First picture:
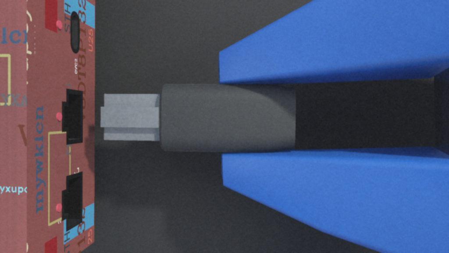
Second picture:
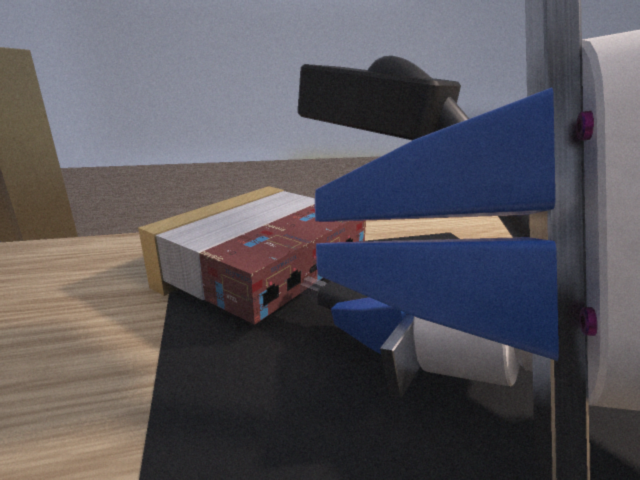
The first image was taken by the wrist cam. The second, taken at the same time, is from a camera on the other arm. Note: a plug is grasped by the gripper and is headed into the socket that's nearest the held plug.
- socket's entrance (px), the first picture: (74, 116)
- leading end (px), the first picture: (108, 116)
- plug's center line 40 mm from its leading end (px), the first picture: (262, 118)
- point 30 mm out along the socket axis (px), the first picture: (187, 118)
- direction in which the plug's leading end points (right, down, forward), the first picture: [-1.00, -0.01, 0.09]
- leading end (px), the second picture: (305, 285)
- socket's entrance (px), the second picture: (294, 280)
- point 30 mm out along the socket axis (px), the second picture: (332, 295)
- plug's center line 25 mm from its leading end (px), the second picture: (338, 297)
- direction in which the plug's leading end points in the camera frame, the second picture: [-0.82, -0.24, 0.52]
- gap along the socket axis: 9.1 mm
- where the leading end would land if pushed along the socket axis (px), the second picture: (294, 280)
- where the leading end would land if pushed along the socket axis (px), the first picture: (74, 116)

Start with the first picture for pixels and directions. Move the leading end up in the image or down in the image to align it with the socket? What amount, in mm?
down, 0.1 mm

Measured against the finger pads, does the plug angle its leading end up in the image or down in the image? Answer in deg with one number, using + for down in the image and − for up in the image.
-2.4

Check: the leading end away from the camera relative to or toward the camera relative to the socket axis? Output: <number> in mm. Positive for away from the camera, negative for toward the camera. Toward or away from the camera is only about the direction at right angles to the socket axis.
0.0
